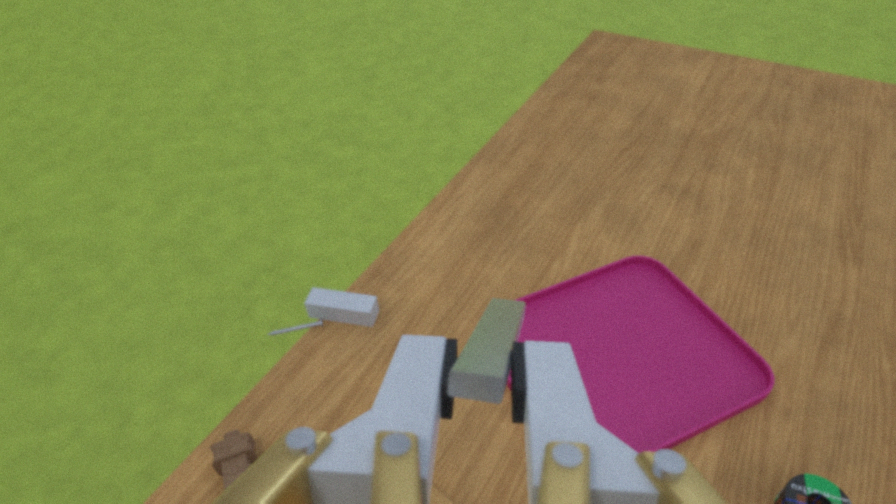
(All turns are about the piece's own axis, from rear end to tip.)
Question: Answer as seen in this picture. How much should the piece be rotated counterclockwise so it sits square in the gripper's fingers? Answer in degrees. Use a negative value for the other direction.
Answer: 3
